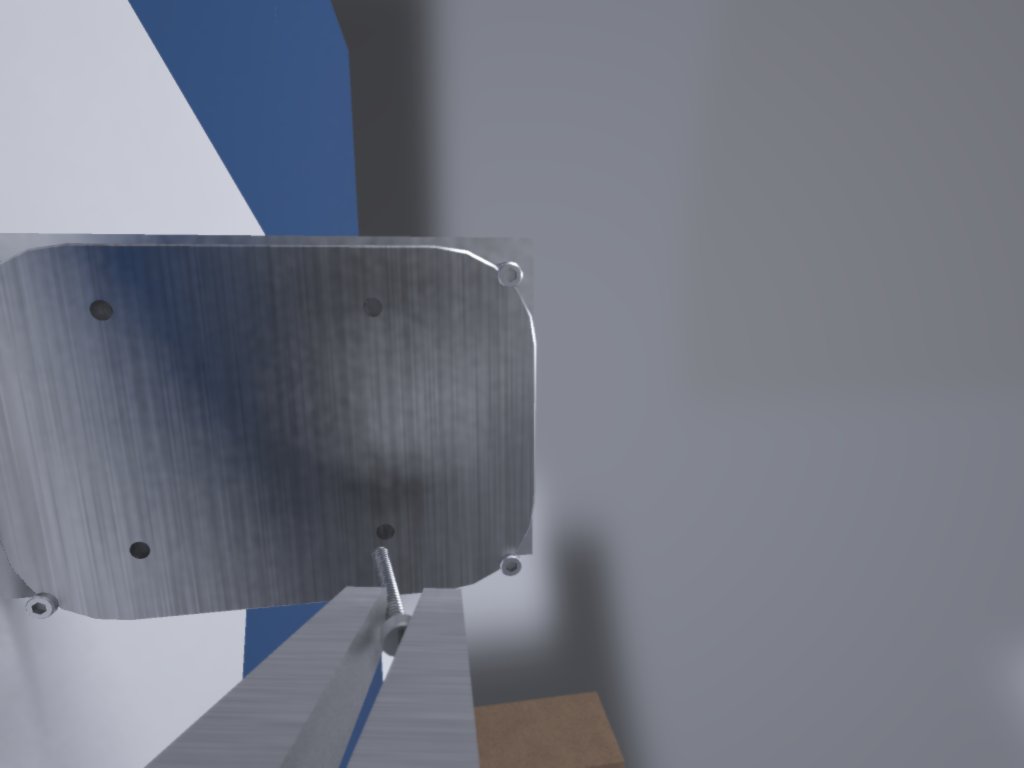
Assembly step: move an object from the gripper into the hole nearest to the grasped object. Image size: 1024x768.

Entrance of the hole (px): (385, 531)
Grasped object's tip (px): (380, 553)
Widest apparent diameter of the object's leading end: 16 px
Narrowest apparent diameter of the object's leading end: 13 px
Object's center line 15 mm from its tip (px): (391, 599)
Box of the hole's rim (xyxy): [376, 523, 394, 539]
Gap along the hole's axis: 10.8 mm
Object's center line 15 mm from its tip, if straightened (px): (371, 601)
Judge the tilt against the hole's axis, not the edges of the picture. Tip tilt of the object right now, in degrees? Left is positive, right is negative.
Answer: +12°
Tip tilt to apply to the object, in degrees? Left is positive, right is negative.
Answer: -12°
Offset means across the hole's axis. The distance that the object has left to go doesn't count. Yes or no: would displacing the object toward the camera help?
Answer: No
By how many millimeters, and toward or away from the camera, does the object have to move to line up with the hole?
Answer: 1.1 mm away from the camera.
